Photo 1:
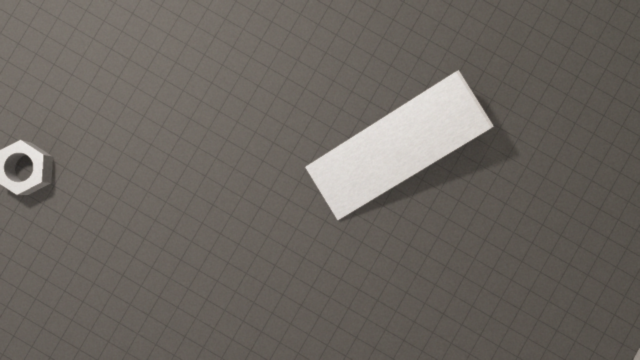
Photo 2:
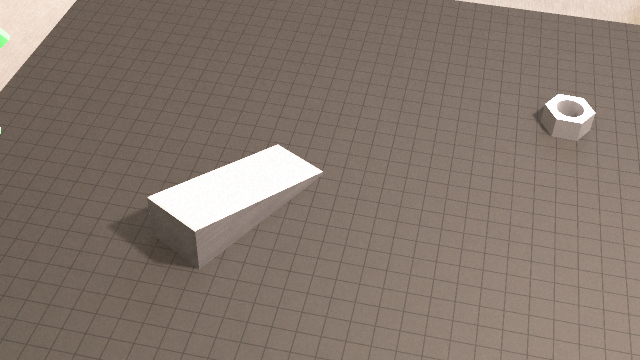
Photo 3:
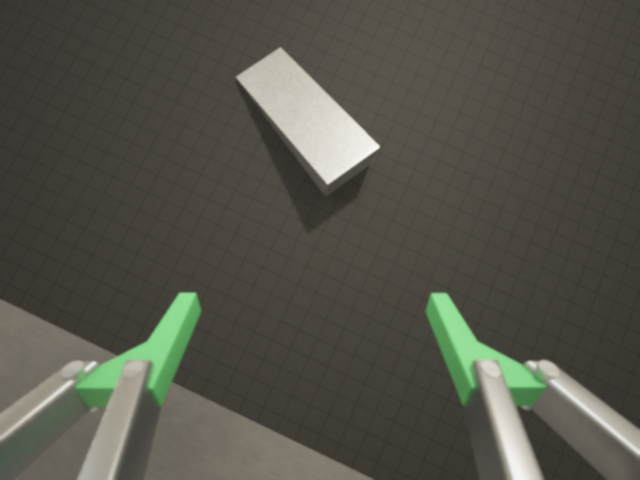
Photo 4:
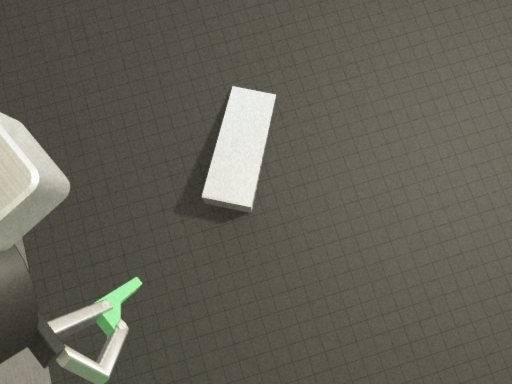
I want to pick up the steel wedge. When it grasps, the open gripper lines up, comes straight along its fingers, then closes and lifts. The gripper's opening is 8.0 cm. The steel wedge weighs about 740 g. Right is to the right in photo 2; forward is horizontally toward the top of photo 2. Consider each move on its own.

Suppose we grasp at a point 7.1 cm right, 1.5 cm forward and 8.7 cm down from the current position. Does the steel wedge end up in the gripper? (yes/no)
no

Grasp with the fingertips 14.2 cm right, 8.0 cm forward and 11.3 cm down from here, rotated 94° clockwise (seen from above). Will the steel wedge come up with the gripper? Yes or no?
No
